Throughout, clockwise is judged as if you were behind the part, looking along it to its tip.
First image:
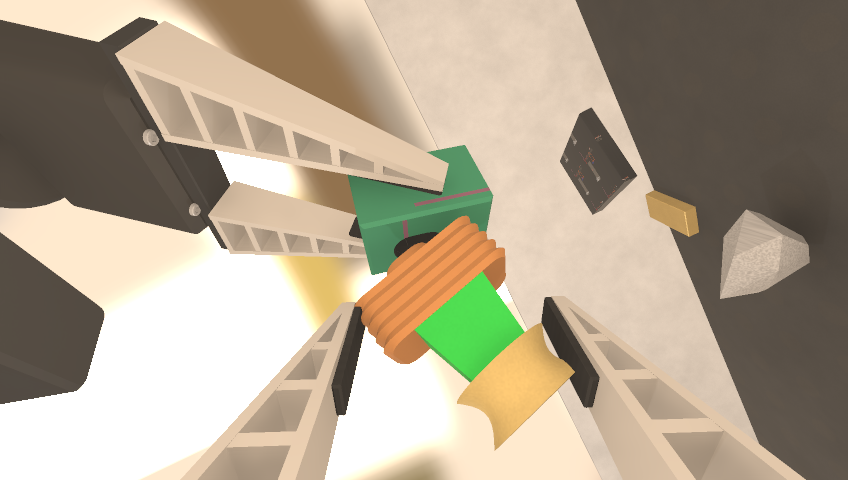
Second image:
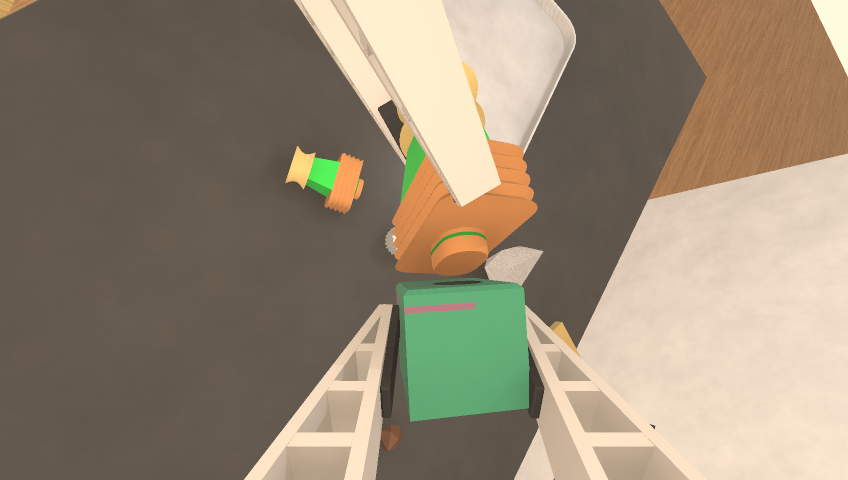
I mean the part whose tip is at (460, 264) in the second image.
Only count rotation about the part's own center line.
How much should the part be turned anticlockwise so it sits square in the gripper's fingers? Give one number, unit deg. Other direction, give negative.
-13.9
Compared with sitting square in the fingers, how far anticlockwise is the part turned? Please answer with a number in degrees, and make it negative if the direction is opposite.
+13.9
